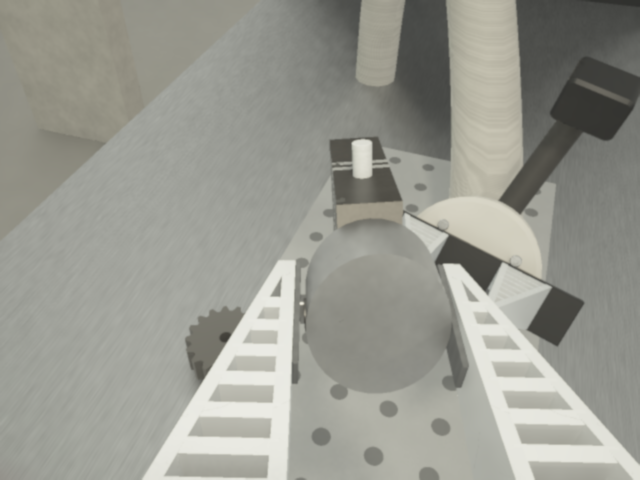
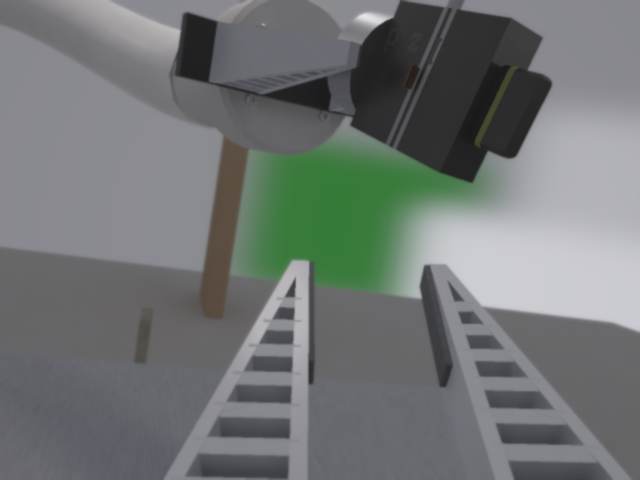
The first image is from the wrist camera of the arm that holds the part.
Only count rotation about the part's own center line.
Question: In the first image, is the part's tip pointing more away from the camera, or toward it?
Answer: Away
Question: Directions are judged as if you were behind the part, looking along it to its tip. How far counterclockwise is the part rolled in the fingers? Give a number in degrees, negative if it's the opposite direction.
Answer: 5
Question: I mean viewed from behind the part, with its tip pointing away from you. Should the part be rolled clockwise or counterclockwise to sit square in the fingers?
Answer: Clockwise
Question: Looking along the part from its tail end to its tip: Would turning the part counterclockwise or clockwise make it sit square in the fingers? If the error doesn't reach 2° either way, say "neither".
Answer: Clockwise
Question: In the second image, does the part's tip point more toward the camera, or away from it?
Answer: Toward
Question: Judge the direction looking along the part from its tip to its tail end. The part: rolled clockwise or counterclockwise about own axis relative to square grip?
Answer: Clockwise
